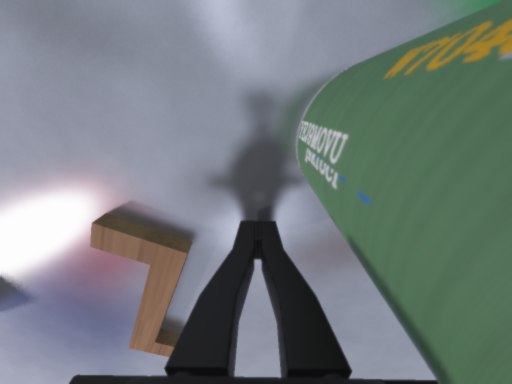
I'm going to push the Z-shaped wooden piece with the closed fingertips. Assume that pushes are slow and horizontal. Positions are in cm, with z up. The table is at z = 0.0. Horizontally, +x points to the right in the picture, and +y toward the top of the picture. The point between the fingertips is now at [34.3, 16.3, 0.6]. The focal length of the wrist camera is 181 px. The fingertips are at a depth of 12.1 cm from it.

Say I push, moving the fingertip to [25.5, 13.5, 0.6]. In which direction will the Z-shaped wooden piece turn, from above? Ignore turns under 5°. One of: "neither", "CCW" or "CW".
CCW

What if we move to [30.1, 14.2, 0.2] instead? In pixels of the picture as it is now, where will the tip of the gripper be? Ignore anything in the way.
[200, 250]

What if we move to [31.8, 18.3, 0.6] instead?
[218, 204]
